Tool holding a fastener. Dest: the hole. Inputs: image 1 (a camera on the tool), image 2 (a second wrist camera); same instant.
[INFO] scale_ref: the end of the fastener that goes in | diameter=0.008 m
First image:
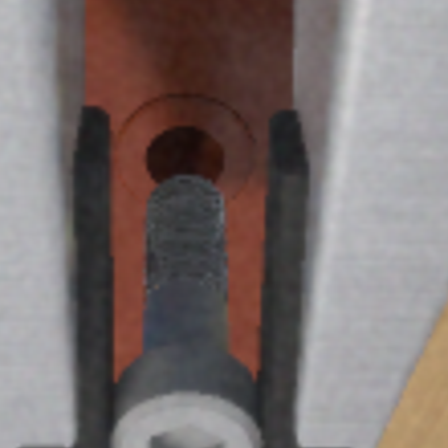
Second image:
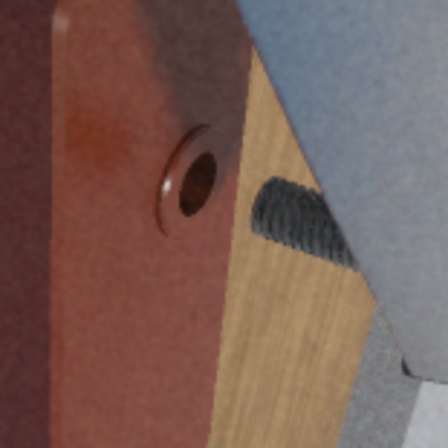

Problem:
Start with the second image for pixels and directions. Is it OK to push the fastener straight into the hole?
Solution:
No. Move the fastener 1 mm down in the image. Then push it straight in.
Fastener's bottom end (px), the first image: (185, 206)
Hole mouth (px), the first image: (185, 160)
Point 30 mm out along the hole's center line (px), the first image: (185, 351)
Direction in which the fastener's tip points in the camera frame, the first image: [-0.03, -0.69, 0.72]
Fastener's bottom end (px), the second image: (265, 204)
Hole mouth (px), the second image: (198, 184)
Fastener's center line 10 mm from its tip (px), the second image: (340, 232)
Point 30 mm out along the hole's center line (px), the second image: (424, 268)
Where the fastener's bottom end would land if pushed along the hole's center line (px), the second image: (198, 180)
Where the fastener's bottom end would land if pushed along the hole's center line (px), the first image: (185, 155)
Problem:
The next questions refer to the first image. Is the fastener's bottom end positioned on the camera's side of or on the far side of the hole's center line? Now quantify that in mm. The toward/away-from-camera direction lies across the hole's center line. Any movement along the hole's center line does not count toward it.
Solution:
Camera's side, 1 mm
